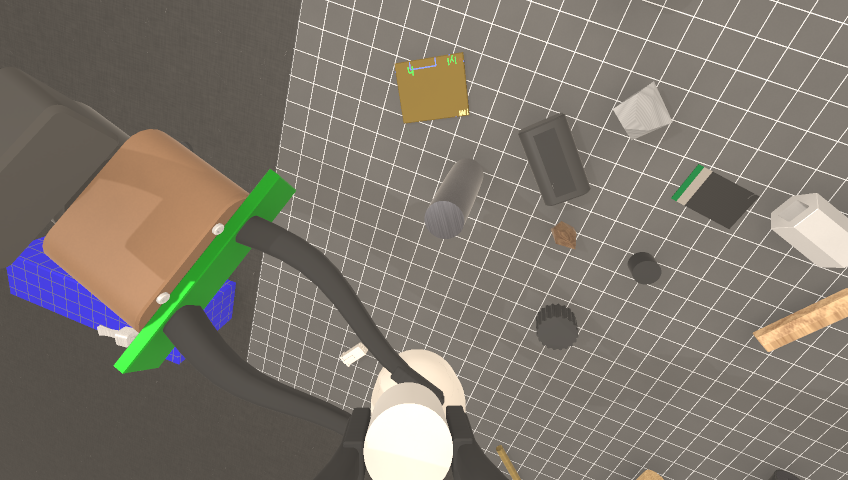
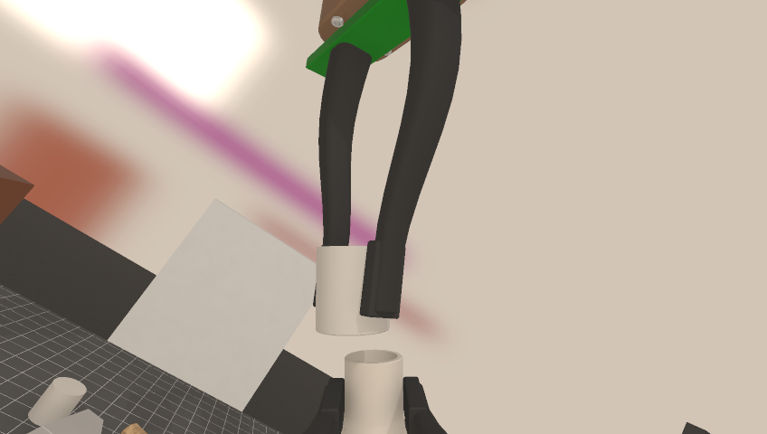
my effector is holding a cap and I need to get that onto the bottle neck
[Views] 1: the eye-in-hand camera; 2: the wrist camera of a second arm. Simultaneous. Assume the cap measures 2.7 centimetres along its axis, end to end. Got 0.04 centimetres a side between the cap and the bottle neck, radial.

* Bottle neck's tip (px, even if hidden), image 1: (422, 444)
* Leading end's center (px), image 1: (408, 419)
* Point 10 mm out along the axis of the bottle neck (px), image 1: (423, 455)
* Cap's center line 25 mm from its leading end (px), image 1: (408, 447)
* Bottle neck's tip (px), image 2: (373, 356)
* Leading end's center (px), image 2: (352, 329)
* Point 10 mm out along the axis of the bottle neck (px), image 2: (373, 327)
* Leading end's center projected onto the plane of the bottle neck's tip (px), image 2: (352, 364)
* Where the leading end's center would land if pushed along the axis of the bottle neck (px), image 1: (408, 410)
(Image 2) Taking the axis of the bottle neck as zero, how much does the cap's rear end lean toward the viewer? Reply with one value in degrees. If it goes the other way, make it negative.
0
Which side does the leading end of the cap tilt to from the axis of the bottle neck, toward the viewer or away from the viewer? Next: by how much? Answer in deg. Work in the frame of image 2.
0 degrees
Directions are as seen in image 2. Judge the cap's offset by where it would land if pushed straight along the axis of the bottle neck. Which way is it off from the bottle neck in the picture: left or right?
Left
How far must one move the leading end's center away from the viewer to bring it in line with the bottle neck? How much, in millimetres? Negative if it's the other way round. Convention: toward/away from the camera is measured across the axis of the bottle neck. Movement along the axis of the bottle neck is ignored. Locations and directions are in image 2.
10.9
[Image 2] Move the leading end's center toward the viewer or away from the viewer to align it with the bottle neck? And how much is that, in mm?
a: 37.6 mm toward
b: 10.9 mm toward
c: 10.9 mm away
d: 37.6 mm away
c
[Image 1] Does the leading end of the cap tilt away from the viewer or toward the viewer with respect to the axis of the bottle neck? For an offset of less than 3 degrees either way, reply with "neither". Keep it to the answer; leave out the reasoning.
neither
